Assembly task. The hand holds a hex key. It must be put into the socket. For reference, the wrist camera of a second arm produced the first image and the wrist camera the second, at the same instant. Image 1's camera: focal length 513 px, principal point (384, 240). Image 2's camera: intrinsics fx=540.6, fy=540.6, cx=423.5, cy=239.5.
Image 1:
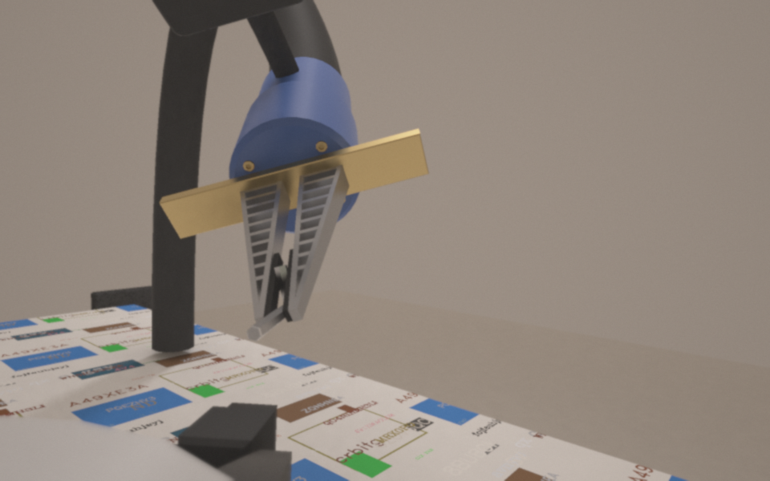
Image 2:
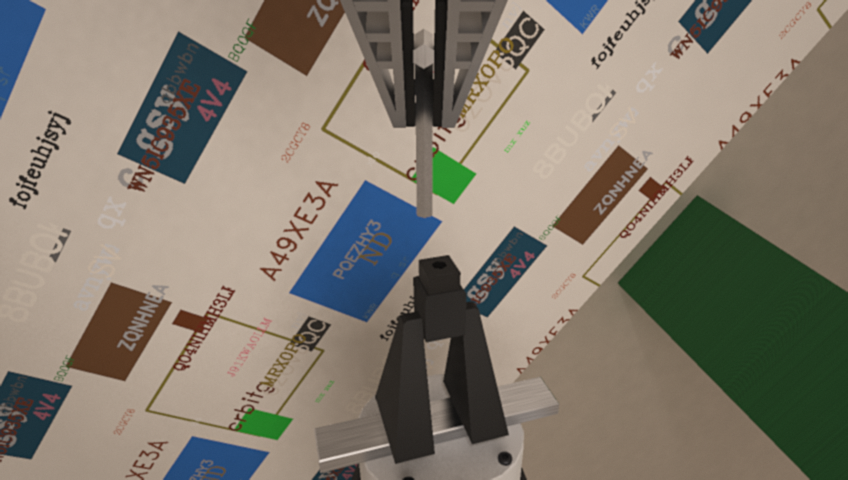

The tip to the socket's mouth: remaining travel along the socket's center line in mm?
25 mm
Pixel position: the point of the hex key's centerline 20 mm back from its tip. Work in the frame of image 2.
(424, 138)
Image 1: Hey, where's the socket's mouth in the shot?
(254, 427)
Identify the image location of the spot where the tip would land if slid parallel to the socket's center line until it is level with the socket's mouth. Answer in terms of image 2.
(425, 297)
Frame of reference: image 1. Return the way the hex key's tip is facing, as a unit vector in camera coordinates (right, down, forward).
[-0.06, 0.05, -1.00]
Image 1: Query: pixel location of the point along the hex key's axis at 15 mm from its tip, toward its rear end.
(269, 322)
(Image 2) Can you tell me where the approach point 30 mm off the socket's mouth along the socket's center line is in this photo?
(439, 172)
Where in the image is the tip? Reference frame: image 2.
(424, 214)
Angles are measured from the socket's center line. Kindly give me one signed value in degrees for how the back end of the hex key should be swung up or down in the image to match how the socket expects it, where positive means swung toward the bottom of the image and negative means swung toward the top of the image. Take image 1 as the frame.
+2°
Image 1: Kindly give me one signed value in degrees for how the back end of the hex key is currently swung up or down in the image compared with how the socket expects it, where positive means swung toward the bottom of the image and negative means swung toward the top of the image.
-2°
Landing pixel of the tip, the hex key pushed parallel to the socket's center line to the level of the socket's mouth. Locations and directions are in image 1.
(217, 356)
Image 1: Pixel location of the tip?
(253, 333)
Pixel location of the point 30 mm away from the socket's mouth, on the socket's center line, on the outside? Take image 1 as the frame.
(288, 386)
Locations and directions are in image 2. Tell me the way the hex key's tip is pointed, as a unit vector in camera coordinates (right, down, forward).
[0.00, 0.86, 0.51]
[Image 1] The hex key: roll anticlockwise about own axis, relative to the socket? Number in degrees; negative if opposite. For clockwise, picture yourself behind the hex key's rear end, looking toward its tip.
-16
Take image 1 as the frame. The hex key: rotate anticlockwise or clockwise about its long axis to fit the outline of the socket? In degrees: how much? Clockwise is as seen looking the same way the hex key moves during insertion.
16 degrees anticlockwise
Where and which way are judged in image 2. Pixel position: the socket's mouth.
(439, 265)
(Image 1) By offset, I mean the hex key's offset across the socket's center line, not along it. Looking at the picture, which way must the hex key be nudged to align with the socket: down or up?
Down
